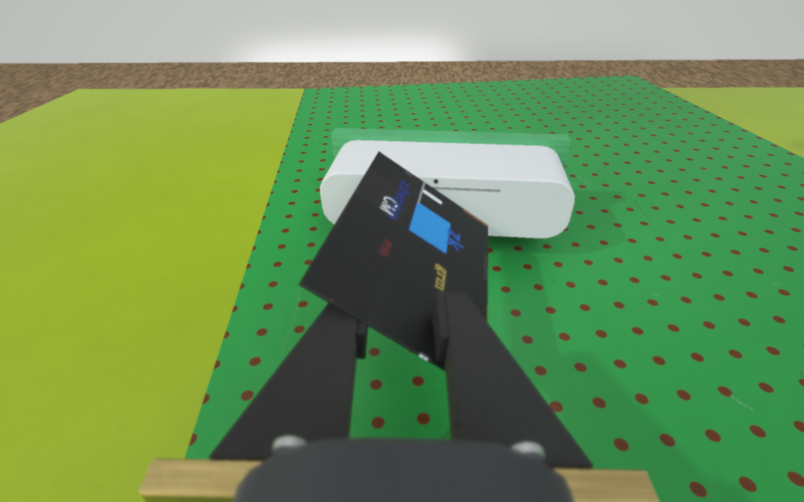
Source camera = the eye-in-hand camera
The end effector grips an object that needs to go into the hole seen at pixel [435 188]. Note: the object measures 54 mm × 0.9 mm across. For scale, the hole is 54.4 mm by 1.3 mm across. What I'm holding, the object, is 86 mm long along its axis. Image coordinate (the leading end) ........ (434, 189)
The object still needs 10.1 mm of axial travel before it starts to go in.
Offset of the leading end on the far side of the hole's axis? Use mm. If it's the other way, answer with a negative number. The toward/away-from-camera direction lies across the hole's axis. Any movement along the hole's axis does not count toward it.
-4.7
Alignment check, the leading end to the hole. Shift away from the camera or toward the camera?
Away
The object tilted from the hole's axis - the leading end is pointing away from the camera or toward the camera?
Away
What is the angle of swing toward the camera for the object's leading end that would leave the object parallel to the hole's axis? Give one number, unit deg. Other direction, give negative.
+3
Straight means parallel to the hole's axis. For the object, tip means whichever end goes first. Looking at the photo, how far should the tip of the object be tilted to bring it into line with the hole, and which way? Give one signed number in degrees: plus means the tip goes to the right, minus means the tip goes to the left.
-3°
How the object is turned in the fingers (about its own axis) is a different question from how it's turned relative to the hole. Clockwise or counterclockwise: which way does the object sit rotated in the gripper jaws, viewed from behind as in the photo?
Clockwise
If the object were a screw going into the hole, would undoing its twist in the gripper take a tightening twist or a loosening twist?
It would take a loosening twist of 30 degrees.
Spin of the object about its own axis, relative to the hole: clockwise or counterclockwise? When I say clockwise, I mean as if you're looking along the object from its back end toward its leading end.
Clockwise
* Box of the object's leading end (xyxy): [380, 152, 485, 224]
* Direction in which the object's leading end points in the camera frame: [0.17, -0.54, 0.82]
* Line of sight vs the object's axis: 26°
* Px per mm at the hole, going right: 2.3
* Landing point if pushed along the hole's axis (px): (435, 178)
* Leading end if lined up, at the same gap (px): (434, 199)
